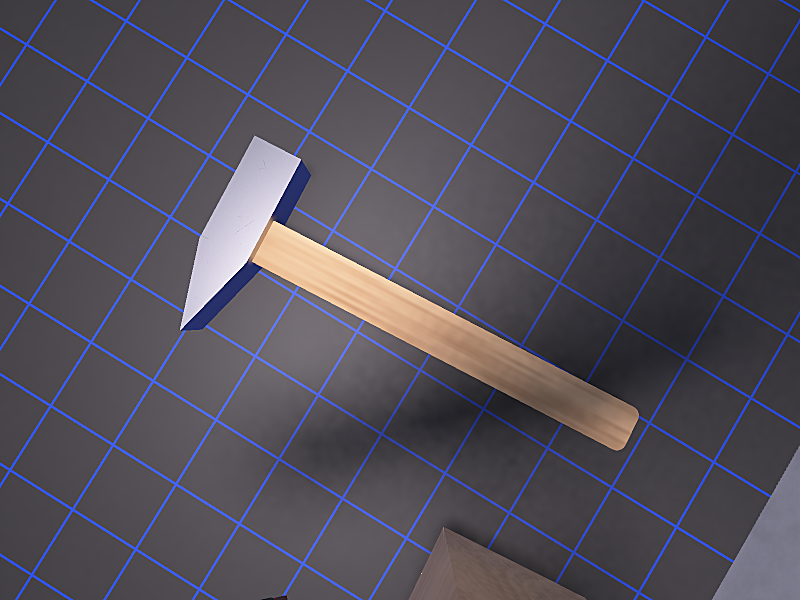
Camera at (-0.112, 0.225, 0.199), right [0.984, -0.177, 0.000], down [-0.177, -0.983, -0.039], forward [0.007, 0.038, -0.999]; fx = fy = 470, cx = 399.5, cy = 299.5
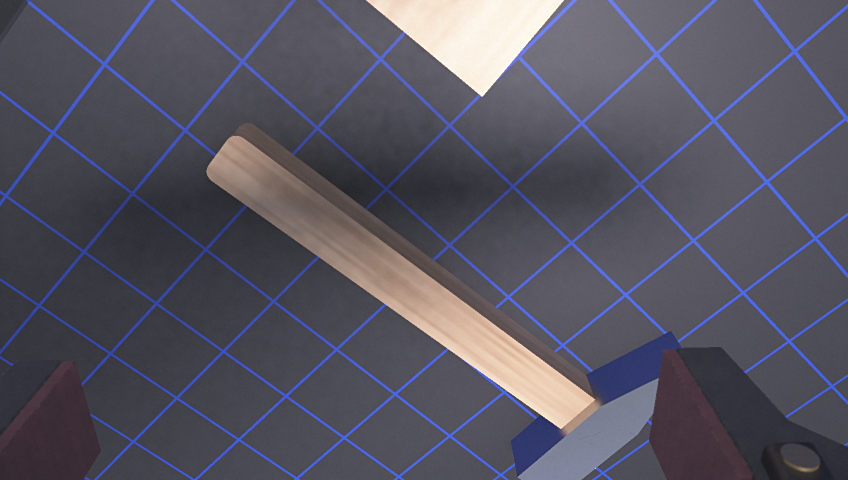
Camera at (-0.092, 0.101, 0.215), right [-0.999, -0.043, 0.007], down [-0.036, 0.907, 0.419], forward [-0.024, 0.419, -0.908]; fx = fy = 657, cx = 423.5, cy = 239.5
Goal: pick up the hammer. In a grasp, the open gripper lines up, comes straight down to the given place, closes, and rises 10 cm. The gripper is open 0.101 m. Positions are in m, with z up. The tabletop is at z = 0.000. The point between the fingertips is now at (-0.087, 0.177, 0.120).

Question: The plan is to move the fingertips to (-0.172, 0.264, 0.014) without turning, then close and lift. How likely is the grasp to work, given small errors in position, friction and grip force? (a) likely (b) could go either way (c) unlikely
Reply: b

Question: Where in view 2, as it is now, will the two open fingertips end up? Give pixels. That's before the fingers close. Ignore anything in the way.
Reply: (479, 416) and (742, 411)
